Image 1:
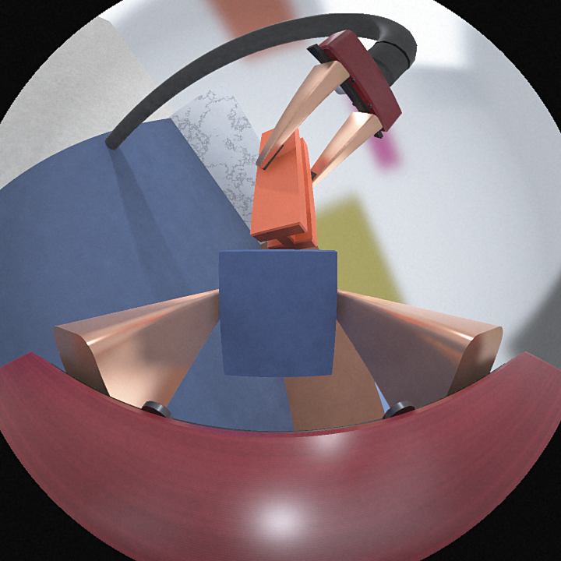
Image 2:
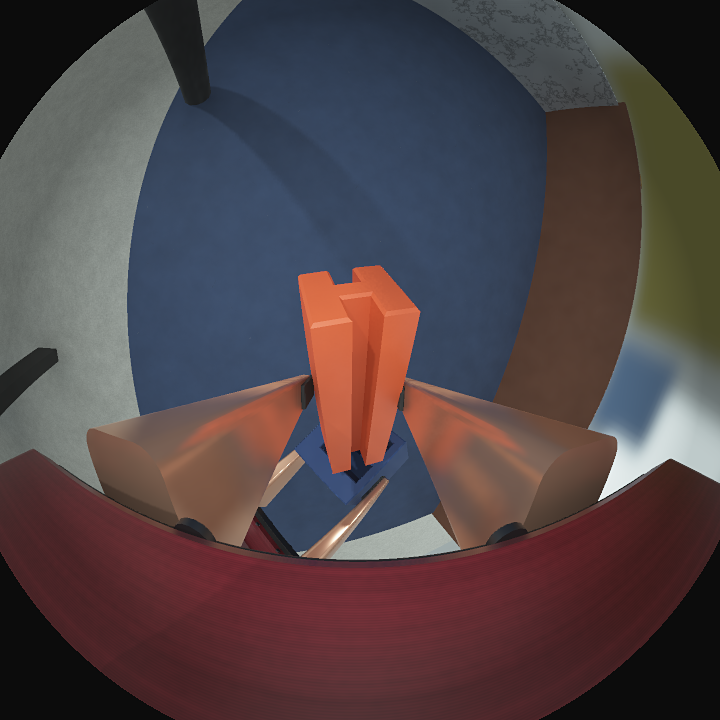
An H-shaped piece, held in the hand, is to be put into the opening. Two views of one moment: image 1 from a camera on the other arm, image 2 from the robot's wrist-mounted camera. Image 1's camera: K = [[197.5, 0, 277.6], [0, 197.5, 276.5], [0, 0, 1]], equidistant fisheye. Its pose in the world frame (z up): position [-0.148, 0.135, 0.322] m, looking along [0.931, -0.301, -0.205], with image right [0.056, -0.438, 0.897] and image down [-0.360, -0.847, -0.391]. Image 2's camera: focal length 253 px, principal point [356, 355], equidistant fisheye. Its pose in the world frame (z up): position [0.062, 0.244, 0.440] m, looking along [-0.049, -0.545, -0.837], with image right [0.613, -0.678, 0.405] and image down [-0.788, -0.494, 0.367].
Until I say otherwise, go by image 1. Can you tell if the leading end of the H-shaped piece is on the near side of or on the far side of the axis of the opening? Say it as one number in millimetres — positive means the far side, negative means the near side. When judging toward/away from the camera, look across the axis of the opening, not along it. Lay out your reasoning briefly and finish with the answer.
Image 1: tip at [285, 241], opening at [284, 255]
Image 2: tip at [351, 446], opening at [355, 445]
Let g be the gap along the axis, d the offset away from image 1's camera, and s the offset to the right in image 1
s ≈ 1.0 mm
In image 1 it looks 10.4 mm out along the axis: 1.0 g - 0.09 d = 10.4
In image 2 it looks -2.7 mm across the axis (right is positive): 1.0 d + 0.01 s = -2.7
Solving: g = 10.2 mm, d = -2.7 mm
So: -2.7
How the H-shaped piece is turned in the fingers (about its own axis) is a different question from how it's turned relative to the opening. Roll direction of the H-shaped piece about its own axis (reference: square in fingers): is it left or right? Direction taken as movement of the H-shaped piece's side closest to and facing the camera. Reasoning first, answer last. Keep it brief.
Across its tip, its midline runs from [265, 245] to [308, 236]
Square in the fingers, that would run from [269, 248] to [305, 233]
So it's rolled about 17° right
So: Right
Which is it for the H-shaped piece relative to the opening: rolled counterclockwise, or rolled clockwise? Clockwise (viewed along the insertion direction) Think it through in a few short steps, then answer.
Across its tip, its midline runs from [265, 245] to [308, 236]
Matched to the opening, that would run from [261, 241] to [309, 242]
So it's rolled about 27° clockwise
So: Clockwise
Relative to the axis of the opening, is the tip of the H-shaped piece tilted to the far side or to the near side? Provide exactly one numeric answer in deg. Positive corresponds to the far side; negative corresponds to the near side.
-18
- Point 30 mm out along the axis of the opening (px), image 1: [284, 216]
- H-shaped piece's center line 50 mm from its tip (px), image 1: [285, 190]
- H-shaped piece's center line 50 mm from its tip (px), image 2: [351, 411]
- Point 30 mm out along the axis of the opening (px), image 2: [346, 436]
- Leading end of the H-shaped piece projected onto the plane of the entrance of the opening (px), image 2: [353, 449]
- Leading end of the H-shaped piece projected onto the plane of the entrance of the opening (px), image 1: [285, 255]
